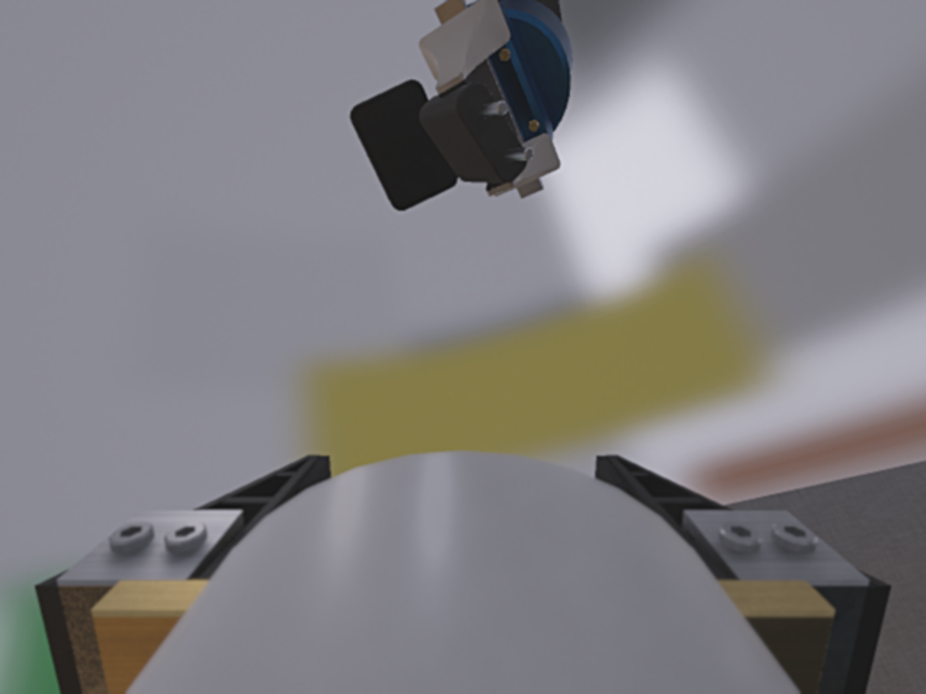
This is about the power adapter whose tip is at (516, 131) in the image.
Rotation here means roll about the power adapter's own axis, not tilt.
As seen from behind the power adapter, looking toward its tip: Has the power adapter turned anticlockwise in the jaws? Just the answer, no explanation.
no
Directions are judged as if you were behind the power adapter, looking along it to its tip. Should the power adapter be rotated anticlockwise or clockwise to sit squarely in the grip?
anticlockwise
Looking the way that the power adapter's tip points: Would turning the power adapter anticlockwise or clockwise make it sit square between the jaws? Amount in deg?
anticlockwise, 8°
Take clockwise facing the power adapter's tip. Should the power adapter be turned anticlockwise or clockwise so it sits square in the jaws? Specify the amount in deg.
clockwise, 8°
